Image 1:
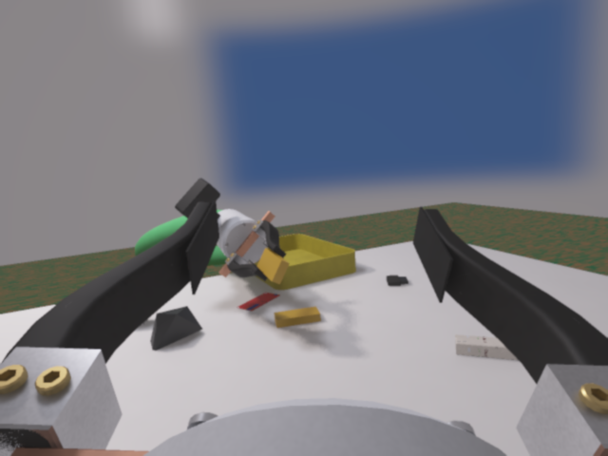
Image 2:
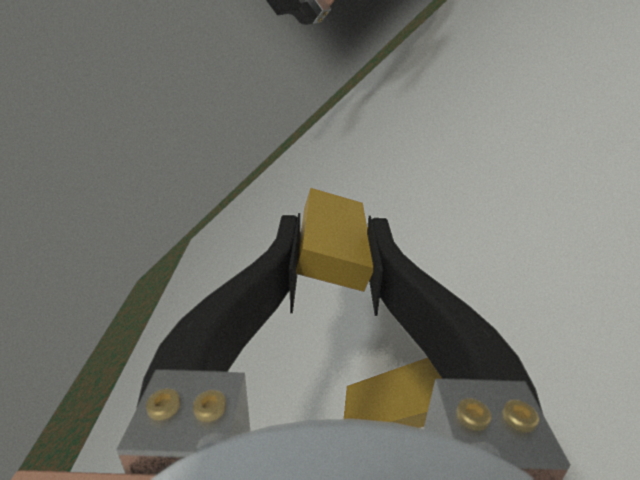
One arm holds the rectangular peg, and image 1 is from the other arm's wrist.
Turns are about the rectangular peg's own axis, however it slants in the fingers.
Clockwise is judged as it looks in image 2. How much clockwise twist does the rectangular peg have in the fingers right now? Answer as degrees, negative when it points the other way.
15
